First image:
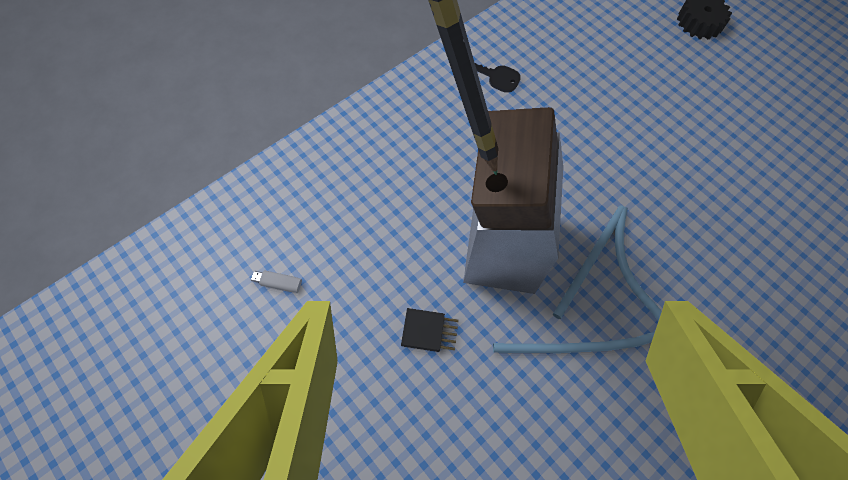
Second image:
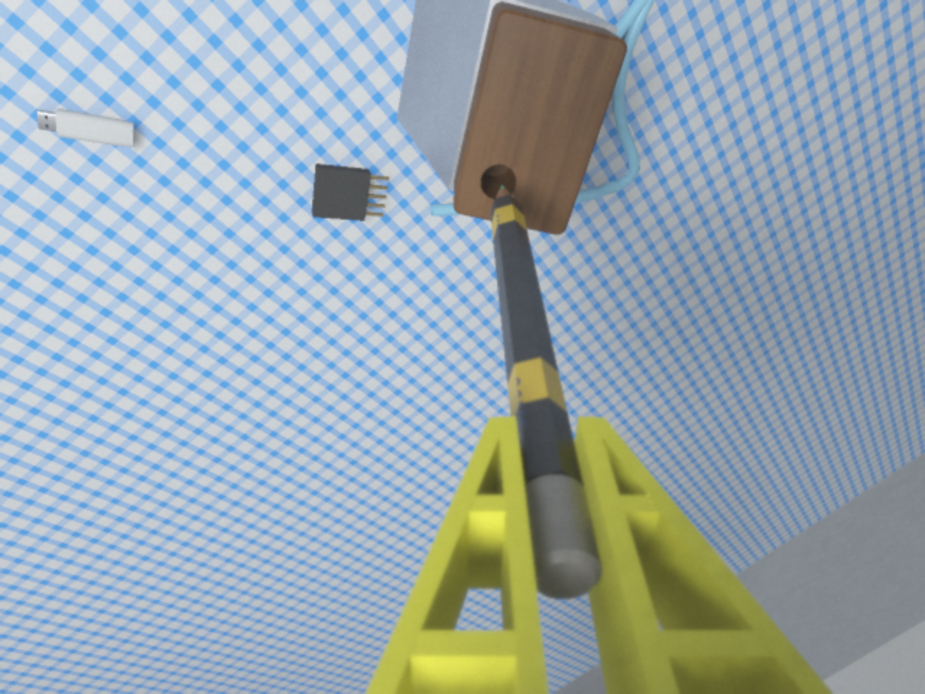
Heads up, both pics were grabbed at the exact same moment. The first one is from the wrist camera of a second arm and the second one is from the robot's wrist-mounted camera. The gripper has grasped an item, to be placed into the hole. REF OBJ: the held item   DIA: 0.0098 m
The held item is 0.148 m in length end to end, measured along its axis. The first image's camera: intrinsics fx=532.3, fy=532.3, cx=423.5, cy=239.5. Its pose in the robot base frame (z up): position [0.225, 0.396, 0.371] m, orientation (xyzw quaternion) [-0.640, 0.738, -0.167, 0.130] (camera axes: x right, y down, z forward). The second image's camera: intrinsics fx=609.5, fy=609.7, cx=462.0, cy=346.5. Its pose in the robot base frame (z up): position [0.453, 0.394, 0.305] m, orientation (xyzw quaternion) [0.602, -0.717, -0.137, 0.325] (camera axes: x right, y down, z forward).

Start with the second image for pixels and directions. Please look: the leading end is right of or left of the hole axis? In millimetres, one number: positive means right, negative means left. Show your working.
Leading end at (502, 187), hole at (498, 182)
Gap along the axis ≈ 6.8 mm
Pushed straight in, it lands at (501, 180)
Its miss has a component of 3.2 px right
Scale that way ≈ 2.97 px/mm
Offset = 3.2 / 2.97 = 1.1 mm
So: 1.1
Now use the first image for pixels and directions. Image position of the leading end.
(496, 174)
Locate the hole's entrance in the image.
(496, 182)
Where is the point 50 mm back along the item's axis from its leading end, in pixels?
(477, 114)
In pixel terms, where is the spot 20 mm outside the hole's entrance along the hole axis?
(490, 161)
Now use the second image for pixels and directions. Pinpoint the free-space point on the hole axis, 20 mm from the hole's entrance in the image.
(501, 203)
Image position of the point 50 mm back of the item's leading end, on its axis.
(512, 252)
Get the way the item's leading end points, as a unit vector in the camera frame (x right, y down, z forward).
[0.00, -0.56, 0.83]
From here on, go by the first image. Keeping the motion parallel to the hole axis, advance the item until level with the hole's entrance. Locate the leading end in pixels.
(498, 181)
